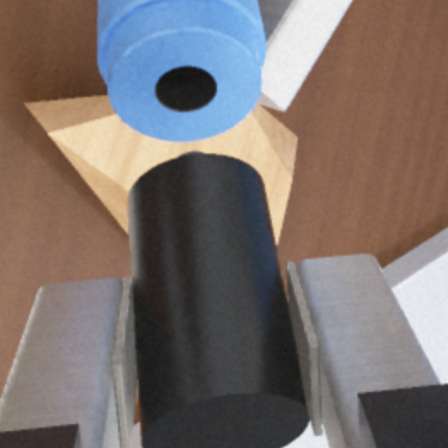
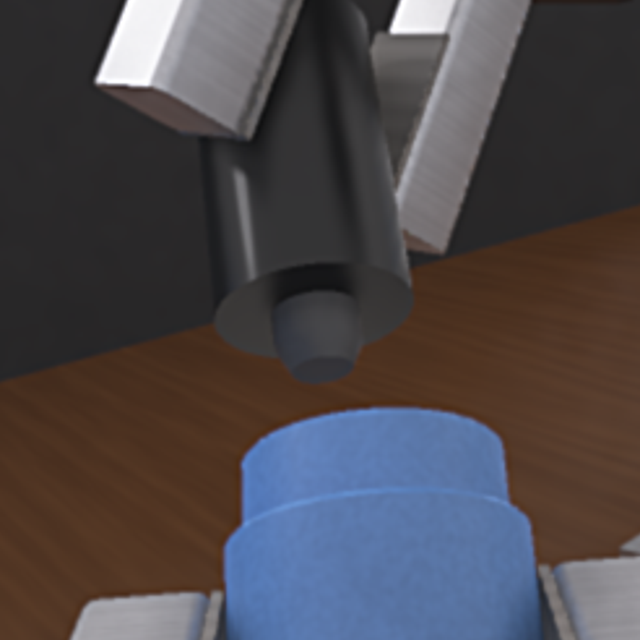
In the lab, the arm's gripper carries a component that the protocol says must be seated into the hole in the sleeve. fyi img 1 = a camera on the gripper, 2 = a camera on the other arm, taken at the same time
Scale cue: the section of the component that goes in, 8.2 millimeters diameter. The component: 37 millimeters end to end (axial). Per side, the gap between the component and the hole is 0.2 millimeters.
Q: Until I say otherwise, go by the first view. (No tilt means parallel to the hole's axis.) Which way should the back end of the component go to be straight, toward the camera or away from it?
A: Toward the camera, by 4.3°.

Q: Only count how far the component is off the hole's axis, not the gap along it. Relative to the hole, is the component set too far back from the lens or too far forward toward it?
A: Too far back from the lens, 5.1 mm.
